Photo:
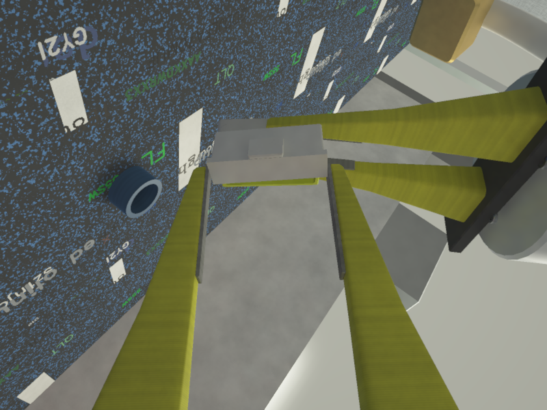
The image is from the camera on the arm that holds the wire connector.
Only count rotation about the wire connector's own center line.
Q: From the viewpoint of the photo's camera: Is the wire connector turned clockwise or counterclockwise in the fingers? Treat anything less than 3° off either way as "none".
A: Counterclockwise
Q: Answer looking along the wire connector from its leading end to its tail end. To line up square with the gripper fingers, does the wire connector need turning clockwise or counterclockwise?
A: Counterclockwise
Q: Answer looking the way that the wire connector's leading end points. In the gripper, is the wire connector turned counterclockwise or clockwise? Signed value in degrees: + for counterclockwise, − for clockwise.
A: +6
